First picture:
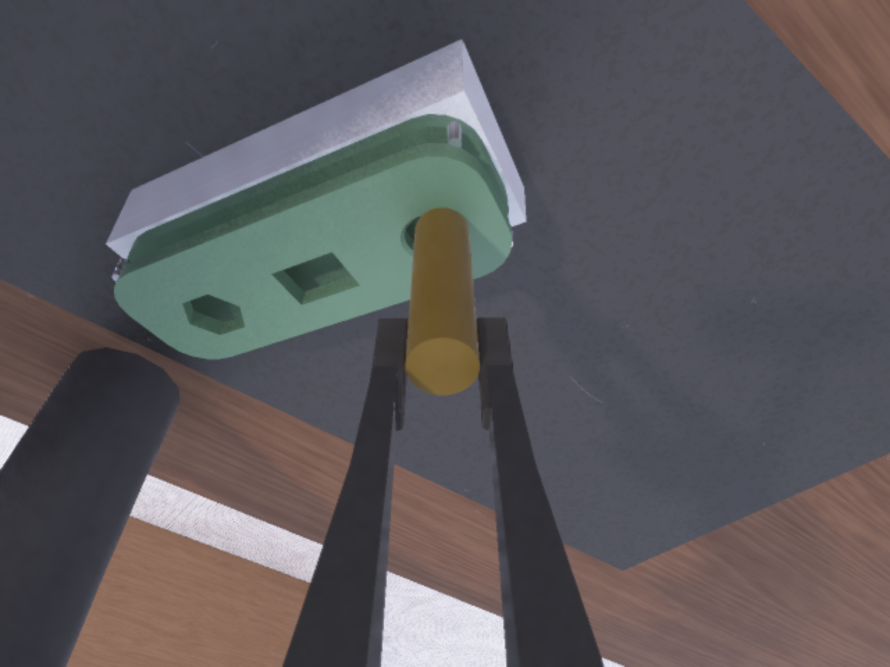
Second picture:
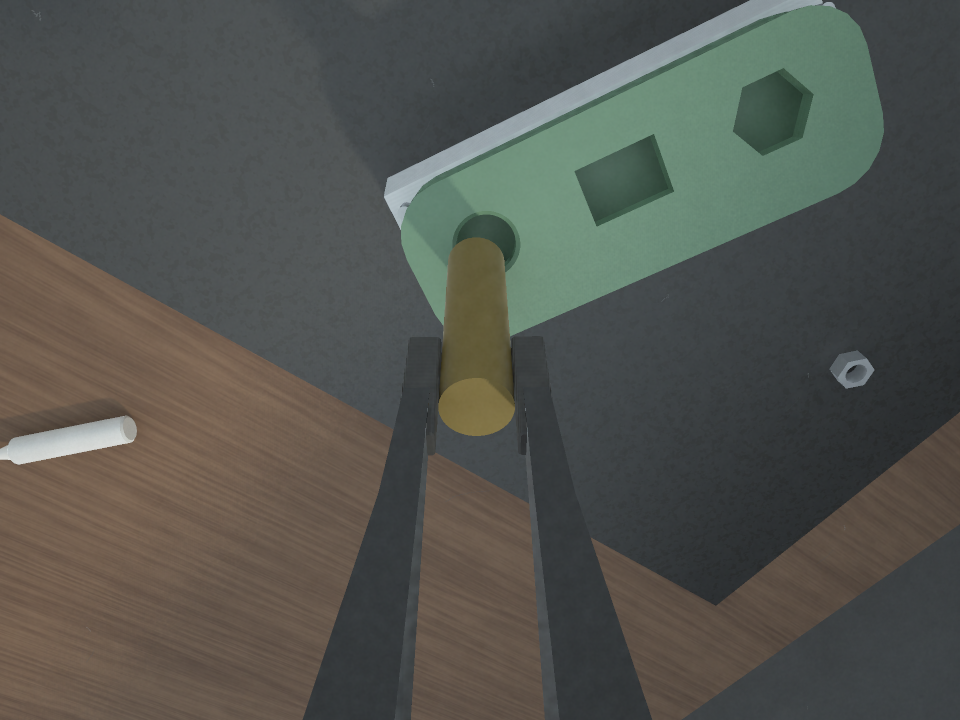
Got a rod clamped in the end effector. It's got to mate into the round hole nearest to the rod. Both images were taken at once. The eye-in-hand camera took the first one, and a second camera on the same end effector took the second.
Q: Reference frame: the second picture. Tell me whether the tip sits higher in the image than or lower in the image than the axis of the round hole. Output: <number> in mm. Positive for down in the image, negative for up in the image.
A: 5.8
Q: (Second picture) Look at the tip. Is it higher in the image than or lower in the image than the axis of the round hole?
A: lower
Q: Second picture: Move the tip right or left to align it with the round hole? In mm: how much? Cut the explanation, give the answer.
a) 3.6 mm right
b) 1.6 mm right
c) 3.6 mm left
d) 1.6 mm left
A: a
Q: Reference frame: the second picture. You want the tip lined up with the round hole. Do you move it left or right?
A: right
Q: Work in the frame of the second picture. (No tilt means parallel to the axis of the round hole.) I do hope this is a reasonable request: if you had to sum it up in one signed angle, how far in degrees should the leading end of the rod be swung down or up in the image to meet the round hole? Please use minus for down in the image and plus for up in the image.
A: -15°
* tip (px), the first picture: [442, 232]
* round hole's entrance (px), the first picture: [432, 239]
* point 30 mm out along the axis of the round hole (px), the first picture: [432, 298]
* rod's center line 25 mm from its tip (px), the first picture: [442, 267]
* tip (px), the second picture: [476, 262]
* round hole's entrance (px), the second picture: [486, 245]
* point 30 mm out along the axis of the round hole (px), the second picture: [487, 265]
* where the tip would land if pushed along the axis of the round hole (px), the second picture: [476, 261]
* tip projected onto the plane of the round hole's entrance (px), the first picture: [442, 227]
